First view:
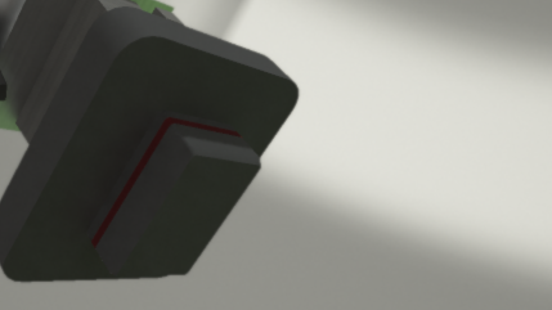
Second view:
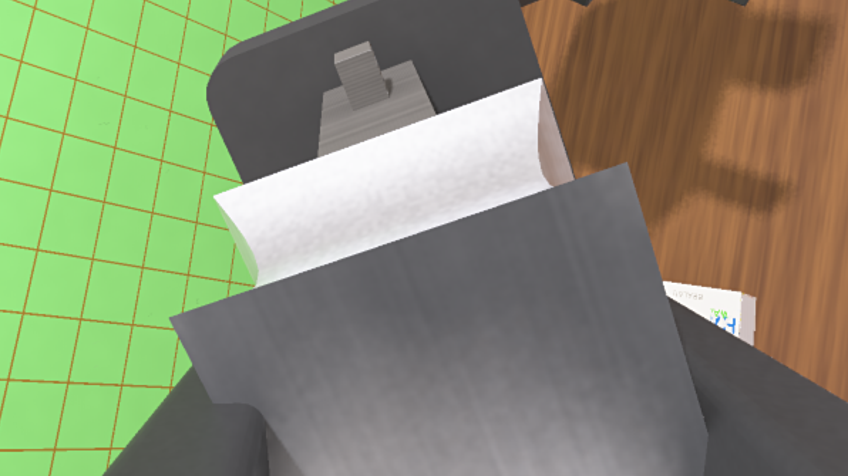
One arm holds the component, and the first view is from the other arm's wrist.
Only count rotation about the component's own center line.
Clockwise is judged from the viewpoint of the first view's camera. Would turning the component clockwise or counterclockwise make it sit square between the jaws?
counterclockwise
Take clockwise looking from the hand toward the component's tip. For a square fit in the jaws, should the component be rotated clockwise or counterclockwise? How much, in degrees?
18.4° clockwise
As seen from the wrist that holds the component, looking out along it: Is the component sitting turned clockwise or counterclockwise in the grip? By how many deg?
18.4° counterclockwise
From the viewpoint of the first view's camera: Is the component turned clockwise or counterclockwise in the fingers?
clockwise
